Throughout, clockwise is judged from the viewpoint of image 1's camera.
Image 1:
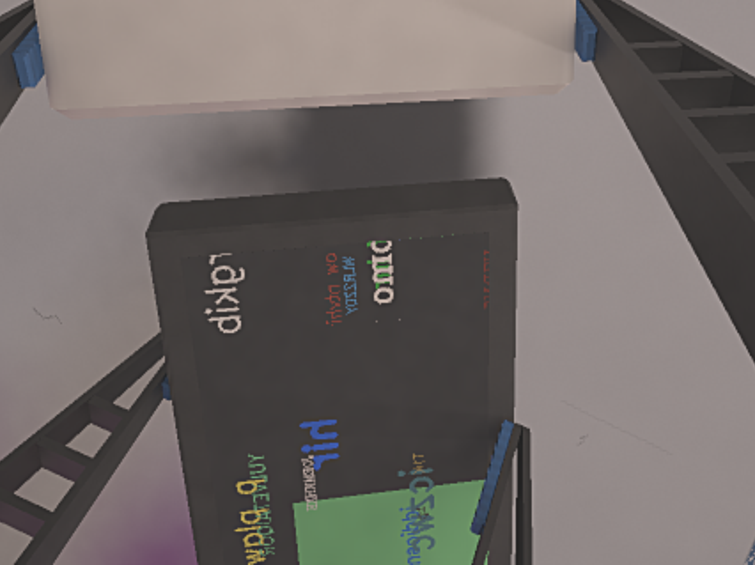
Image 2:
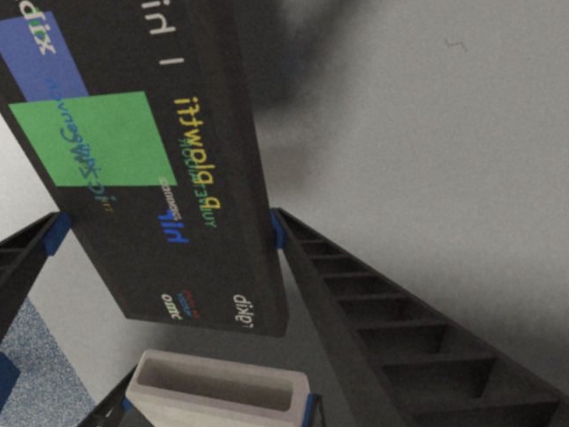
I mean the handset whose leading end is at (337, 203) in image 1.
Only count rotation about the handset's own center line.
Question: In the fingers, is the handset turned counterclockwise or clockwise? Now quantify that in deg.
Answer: Counterclockwise, 23°
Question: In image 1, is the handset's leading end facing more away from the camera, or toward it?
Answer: Toward
